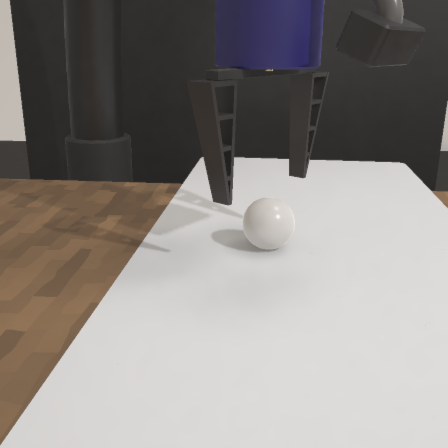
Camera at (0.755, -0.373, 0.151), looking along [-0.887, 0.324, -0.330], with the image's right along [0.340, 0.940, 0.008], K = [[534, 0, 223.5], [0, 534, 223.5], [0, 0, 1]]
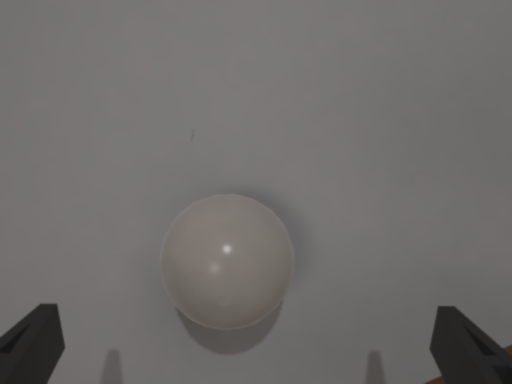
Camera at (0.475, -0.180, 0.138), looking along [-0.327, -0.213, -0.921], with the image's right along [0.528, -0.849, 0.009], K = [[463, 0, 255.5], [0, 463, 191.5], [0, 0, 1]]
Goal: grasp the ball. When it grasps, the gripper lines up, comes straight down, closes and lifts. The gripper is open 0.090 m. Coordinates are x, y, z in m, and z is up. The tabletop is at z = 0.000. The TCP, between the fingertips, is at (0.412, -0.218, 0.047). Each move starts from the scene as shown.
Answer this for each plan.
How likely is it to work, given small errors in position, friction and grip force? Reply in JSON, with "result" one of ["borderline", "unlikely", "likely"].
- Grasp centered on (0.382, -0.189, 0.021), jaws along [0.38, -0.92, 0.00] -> {"result": "unlikely"}
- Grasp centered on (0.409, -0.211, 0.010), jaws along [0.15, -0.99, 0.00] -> {"result": "likely"}
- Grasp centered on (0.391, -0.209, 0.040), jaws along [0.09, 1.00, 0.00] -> {"result": "unlikely"}
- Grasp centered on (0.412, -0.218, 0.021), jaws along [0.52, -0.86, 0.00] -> {"result": "likely"}
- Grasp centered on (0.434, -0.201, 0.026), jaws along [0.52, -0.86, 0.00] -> {"result": "unlikely"}
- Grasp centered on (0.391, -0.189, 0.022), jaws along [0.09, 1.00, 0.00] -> {"result": "unlikely"}
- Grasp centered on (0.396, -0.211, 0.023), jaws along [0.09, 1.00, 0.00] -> {"result": "borderline"}
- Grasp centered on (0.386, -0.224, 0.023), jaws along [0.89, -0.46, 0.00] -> {"result": "unlikely"}
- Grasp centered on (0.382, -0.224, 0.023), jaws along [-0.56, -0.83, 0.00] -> {"result": "unlikely"}
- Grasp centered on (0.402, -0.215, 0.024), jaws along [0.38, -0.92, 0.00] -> {"result": "likely"}
